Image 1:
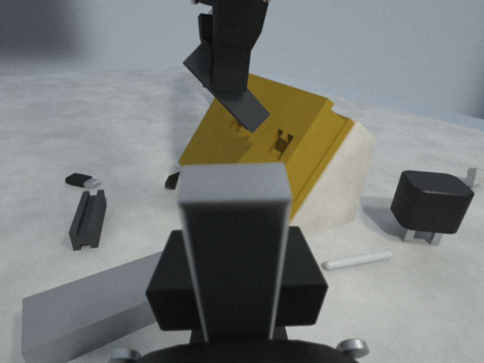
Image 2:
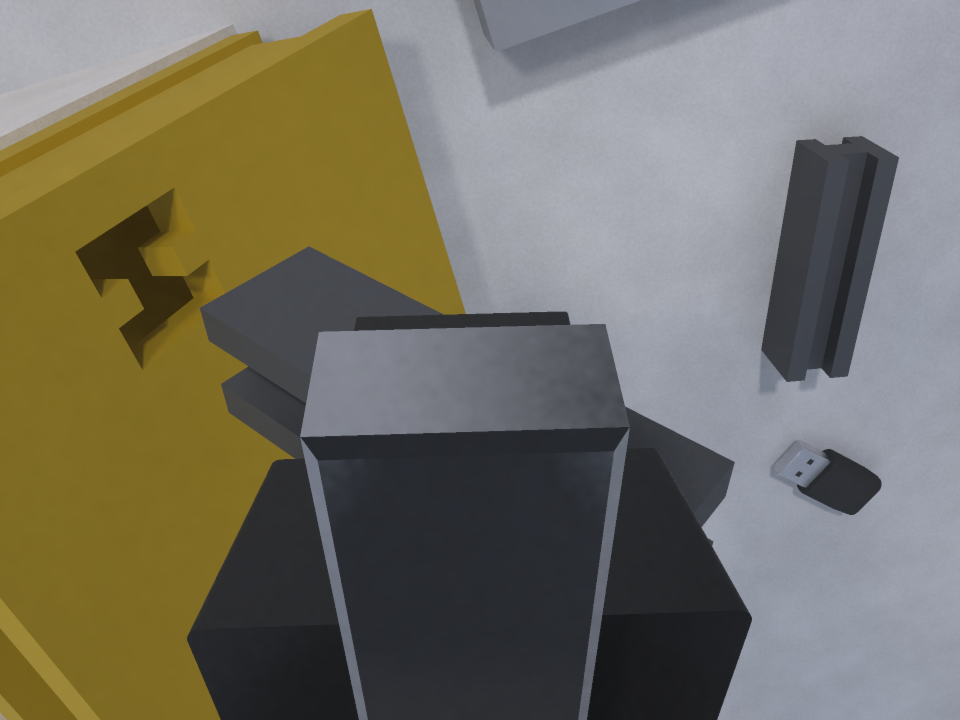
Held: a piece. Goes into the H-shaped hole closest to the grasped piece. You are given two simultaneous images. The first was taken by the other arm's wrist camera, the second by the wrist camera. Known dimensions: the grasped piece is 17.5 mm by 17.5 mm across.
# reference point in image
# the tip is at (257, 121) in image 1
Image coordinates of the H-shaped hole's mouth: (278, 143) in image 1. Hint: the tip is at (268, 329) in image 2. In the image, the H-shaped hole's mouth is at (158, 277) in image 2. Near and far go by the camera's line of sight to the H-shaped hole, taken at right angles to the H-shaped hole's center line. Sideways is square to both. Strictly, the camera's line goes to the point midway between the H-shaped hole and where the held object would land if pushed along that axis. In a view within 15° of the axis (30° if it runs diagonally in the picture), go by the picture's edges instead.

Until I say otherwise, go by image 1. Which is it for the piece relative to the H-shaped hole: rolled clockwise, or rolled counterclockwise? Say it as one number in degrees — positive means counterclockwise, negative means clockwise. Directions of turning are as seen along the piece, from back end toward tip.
-1
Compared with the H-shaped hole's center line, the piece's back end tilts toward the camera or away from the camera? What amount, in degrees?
away, 16 deg
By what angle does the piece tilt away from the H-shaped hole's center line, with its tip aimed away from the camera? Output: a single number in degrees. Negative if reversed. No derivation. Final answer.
-16
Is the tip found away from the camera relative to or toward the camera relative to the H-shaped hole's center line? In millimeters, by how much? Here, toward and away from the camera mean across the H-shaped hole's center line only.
away, 5.1 mm
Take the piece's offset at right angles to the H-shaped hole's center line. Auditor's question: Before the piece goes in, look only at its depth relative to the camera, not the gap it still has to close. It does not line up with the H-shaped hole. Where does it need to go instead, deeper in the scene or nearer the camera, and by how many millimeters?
Nearer the camera, 5.1 mm
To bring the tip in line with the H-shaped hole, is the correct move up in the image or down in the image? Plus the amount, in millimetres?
down, 4.9 mm
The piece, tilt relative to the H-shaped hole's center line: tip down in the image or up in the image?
down
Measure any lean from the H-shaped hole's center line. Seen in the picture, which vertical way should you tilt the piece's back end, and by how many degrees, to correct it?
Down, 14°
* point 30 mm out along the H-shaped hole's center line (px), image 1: (250, 126)
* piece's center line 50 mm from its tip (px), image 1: (206, 66)
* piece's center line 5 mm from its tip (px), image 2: (293, 344)
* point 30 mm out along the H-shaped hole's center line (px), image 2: (315, 278)
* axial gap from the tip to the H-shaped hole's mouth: 23.4 mm
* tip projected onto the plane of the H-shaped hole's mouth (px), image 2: (150, 324)
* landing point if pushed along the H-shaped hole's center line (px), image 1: (278, 135)
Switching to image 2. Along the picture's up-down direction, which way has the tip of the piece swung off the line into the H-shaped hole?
Upward
